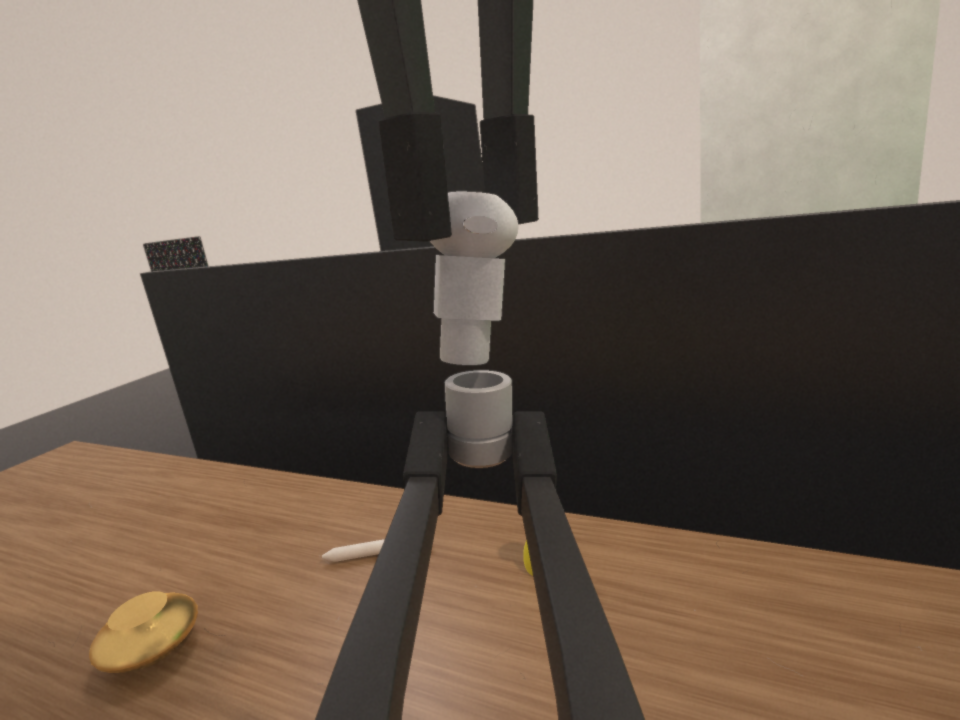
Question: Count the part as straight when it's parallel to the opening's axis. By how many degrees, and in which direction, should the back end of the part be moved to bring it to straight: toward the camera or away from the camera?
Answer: 5.3°, toward the camera
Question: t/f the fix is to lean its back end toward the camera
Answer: true
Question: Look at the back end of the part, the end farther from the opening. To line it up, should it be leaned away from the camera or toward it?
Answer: Toward it
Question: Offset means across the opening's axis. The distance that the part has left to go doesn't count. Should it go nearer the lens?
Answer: Yes
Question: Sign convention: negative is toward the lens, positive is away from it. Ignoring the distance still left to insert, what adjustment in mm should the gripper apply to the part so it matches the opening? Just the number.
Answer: -4
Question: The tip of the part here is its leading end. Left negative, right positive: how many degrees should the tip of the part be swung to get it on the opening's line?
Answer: 5.3°
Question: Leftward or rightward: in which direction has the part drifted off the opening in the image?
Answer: Leftward
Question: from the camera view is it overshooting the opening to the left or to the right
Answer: to the left
